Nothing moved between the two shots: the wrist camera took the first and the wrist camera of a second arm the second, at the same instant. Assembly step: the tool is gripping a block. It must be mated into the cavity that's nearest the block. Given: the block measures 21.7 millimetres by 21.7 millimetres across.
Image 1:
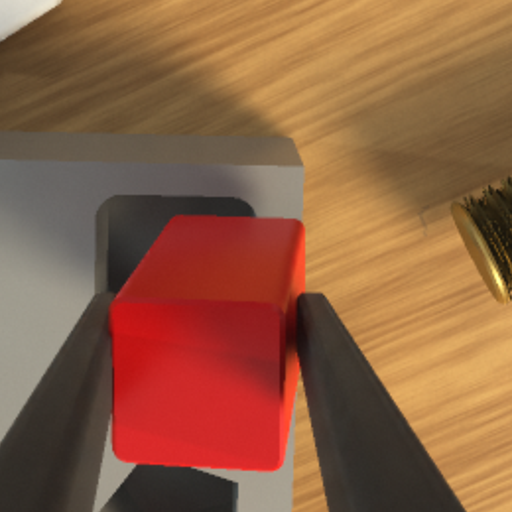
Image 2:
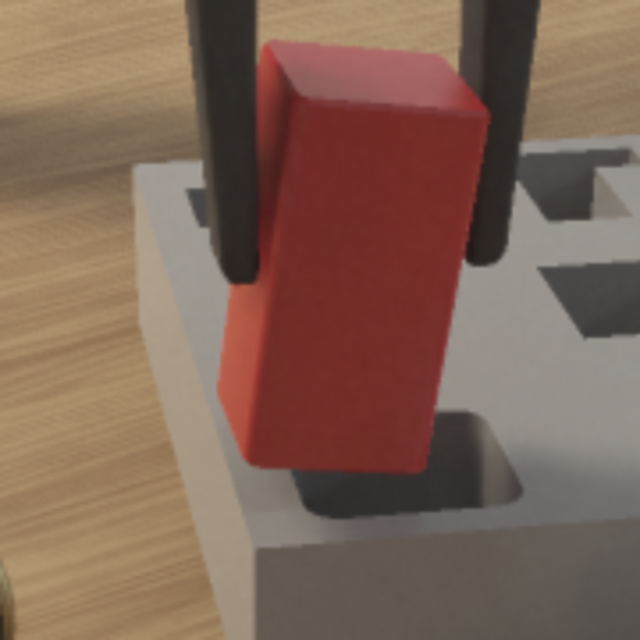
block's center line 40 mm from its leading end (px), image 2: (369, 100)
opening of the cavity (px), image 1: (175, 274)
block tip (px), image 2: (318, 433)
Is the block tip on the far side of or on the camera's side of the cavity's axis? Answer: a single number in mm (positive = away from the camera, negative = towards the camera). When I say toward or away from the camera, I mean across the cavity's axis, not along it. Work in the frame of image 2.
-2
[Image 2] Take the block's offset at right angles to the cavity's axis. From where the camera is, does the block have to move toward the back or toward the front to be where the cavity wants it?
back
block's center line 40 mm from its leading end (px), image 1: (199, 377)
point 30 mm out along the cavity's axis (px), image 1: (169, 338)
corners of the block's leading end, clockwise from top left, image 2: (218, 392), (382, 400), (421, 475), (248, 468)
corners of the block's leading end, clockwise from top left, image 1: (172, 217), (301, 221), (301, 347), (173, 341)
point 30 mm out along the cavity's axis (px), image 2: (403, 223)
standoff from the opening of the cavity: 5 mm
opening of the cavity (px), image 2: (398, 462)
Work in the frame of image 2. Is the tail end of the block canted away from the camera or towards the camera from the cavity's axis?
away
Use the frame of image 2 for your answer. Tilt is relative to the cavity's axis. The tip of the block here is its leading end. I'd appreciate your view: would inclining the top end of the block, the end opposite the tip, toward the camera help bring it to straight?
Yes
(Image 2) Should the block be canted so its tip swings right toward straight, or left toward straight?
Right
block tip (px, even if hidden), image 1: (236, 282)
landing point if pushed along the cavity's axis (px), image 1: (235, 273)
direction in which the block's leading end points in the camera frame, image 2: [-0.14, 0.84, 0.52]
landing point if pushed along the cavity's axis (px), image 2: (318, 469)
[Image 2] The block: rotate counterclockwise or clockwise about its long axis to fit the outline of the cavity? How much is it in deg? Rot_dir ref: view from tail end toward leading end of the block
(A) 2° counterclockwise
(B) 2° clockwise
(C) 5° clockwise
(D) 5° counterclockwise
B
